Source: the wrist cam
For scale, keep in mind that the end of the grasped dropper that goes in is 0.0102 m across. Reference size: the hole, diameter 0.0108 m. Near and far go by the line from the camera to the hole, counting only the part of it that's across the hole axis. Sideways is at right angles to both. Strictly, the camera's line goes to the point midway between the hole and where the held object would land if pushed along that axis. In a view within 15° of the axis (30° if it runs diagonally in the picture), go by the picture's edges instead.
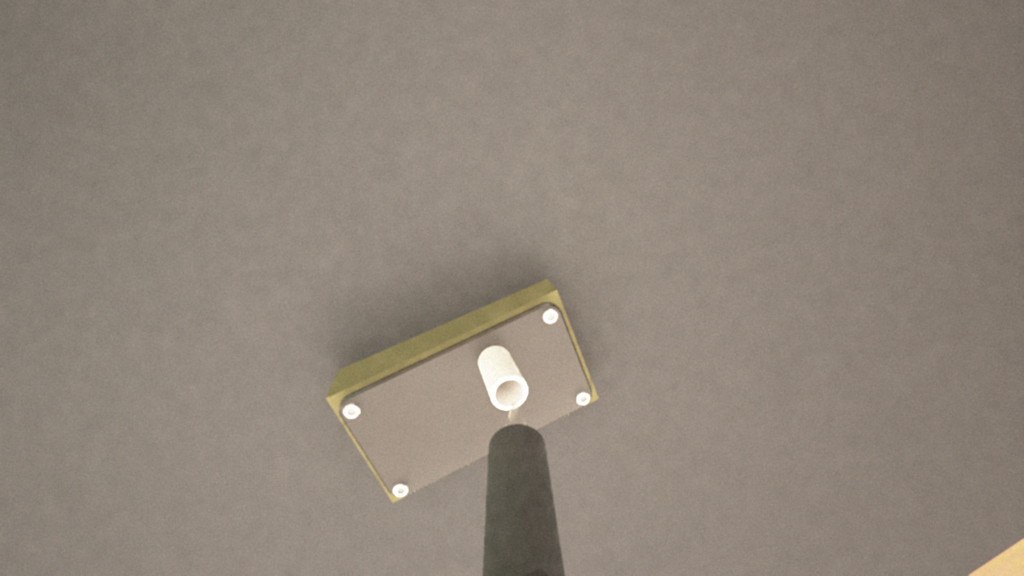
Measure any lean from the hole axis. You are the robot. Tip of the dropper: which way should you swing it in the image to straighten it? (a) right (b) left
b
